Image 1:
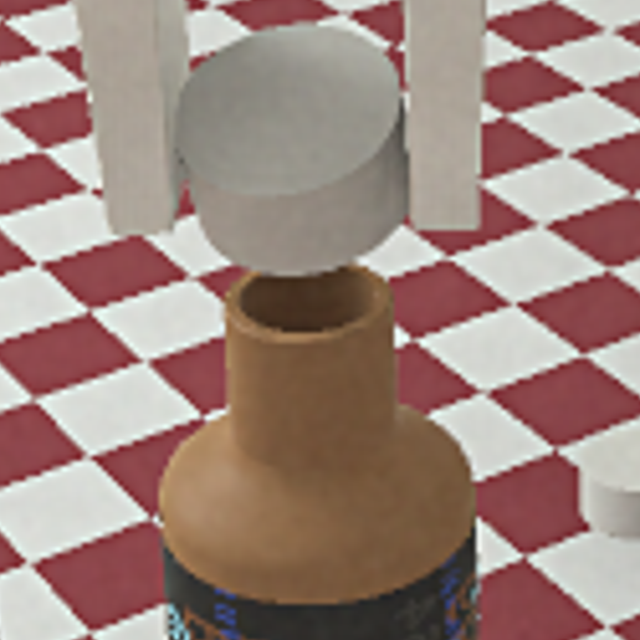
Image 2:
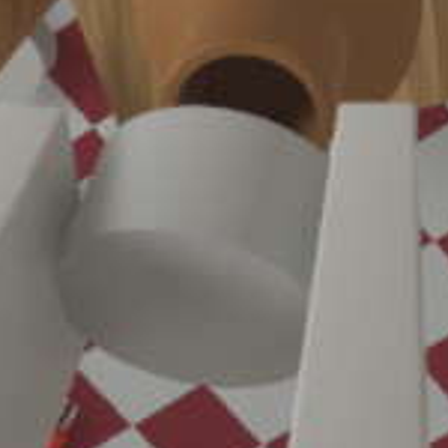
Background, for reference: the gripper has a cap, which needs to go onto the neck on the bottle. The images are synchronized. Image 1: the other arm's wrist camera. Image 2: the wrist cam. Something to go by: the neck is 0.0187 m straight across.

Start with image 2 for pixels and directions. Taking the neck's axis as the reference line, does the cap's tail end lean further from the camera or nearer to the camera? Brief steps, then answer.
Leading end at x=226, y=188
10 mm back along its center line: x=198, y=283
If it were straight, that would be at x=205, y=254
The difference has a component of 36.0 px further from the camera
At about 9.69 px/mm, that's 36.0 / 9.69 = 3.7 mm
Its tail end leans asin(3.7 / 10) = 22° that way, so its leading end points nearer to the camera
Answer: Further
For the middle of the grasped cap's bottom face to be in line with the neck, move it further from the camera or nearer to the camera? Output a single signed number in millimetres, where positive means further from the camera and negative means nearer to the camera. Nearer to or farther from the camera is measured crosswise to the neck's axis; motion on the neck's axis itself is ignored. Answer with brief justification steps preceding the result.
Image 2: leading end at x=226, y=188, neck at x=245, y=120
Image 1: leading end at x=307, y=188, neck at x=308, y=296
Let g be the gap along the axis, d the offset away from image 2's camera, and s the offset to the right in image 2
s ≈ 0.3 mm
In image 2 it looks 6.5 mm out along the axis: 0.52 g + 0.85 d = 6.5
In image 1 it looks 11.4 mm out along the axis: 0.87 g - 0.45 d - 0.2 s = 11.4
Solving: g = 13.0 mm, d = -0.3 mm
Answer: +0.3
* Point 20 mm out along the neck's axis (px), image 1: x=300, y=131
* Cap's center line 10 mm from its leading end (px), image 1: x=290, y=125
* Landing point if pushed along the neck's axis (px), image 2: x=249, y=117
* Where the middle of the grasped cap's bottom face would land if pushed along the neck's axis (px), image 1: x=312, y=295
